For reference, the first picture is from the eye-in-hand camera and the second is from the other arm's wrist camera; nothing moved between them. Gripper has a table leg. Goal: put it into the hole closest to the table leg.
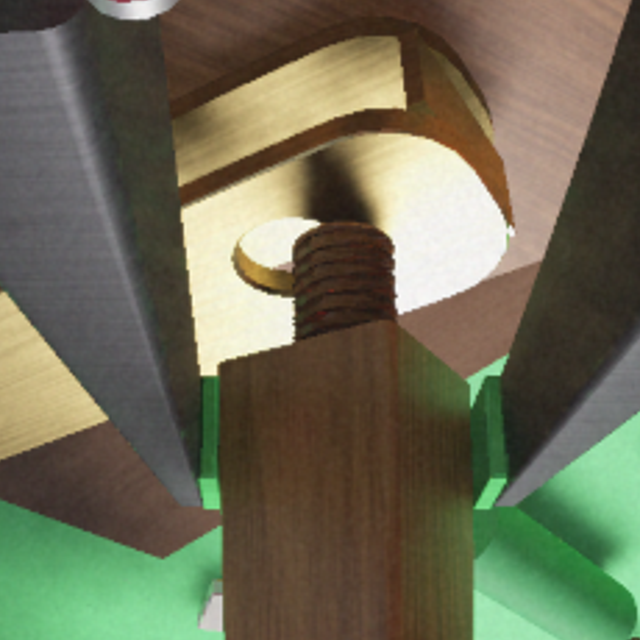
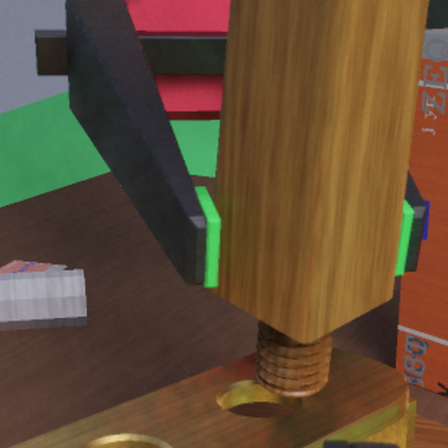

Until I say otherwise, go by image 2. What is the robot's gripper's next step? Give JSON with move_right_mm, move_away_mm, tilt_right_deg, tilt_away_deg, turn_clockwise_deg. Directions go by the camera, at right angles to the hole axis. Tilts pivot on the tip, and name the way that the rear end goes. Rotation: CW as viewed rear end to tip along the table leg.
{"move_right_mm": -6.0, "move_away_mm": -7.1, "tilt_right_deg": -4, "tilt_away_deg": 12, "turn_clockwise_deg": 0}
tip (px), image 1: (343, 245)
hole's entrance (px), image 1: (291, 259)
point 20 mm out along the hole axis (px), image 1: (292, 364)
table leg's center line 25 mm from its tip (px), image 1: (347, 399)
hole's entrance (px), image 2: (261, 397)
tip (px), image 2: (290, 376)
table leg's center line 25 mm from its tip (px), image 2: (301, 275)
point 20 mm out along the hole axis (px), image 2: (262, 306)
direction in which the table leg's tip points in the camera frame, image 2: [-0.09, 0.83, 0.55]
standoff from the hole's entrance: 0.0016 m
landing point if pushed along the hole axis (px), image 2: (290, 384)
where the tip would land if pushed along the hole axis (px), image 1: (343, 237)
